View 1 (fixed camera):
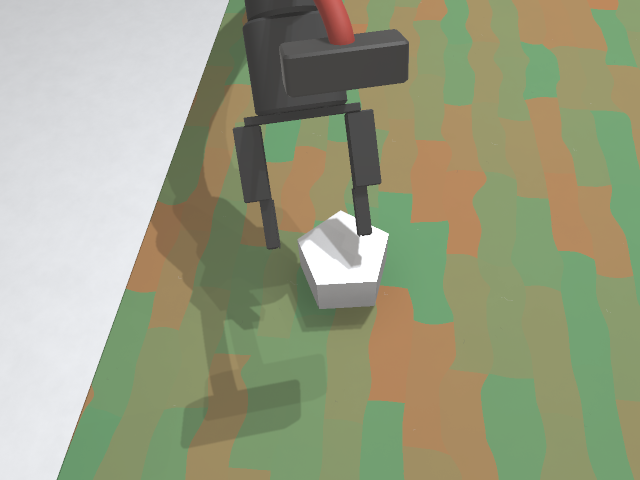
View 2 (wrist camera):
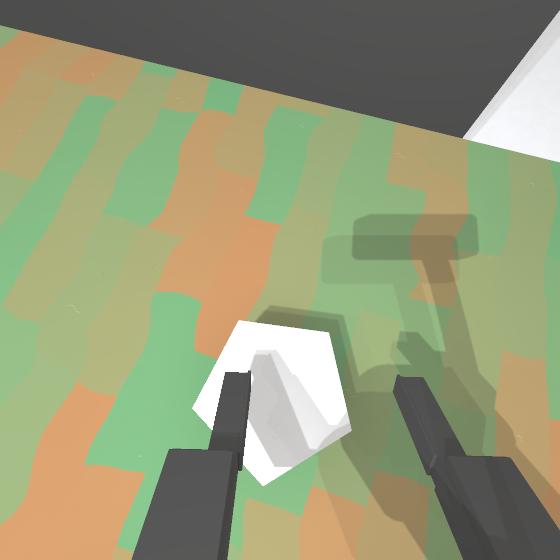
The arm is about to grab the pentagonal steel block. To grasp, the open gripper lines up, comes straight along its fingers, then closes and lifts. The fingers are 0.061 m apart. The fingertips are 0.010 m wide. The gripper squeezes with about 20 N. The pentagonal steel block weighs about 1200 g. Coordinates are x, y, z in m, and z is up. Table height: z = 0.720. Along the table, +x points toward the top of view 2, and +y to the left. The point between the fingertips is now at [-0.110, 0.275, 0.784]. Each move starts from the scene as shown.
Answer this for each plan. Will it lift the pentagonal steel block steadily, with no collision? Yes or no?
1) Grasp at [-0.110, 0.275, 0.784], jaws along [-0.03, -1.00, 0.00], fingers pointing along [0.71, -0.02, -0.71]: No
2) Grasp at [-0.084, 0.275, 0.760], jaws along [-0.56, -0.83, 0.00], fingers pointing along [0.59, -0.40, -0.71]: No
